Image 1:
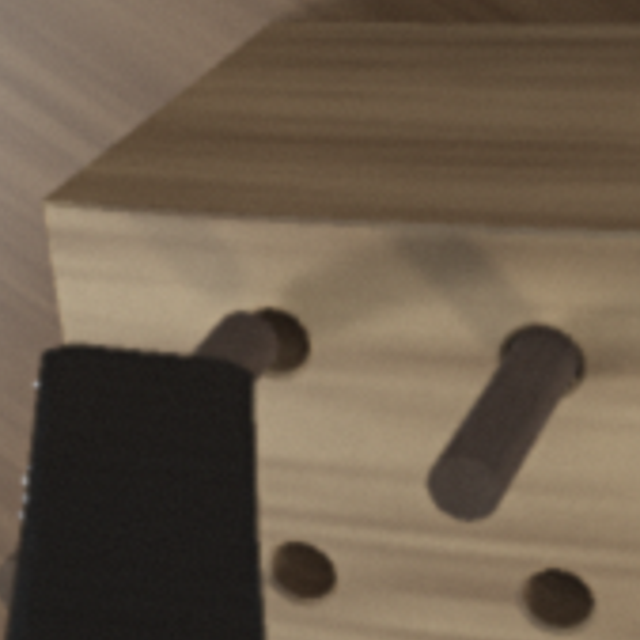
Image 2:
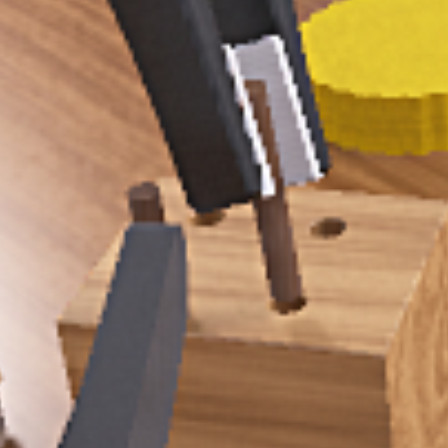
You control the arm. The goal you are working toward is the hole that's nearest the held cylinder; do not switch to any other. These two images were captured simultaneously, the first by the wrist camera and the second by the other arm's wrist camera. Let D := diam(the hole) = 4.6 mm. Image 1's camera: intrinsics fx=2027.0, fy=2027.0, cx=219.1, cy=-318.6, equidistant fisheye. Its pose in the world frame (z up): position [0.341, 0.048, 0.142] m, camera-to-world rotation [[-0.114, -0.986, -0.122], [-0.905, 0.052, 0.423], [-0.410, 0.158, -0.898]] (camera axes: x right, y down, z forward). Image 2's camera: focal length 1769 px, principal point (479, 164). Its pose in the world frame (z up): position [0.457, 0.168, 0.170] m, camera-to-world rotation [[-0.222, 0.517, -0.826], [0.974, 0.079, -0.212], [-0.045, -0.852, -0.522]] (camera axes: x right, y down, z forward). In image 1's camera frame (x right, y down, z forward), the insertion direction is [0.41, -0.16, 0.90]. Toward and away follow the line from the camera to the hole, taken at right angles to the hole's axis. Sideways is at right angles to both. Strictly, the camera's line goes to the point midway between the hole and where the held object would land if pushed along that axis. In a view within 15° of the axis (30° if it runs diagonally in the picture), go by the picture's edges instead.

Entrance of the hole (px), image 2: (287, 301)
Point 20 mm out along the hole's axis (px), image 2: (270, 168)

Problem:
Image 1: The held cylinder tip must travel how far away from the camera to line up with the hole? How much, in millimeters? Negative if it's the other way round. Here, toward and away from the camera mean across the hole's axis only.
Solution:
0.5
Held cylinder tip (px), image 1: (246, 341)
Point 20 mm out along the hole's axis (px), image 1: (129, 500)
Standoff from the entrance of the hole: 2.4 mm
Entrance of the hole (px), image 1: (273, 343)
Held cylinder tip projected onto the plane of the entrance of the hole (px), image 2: (288, 307)
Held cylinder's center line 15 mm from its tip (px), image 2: (267, 192)
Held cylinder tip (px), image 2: (286, 292)
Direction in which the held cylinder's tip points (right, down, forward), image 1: [0.36, -0.15, 0.92]
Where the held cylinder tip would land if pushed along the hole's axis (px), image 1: (261, 324)
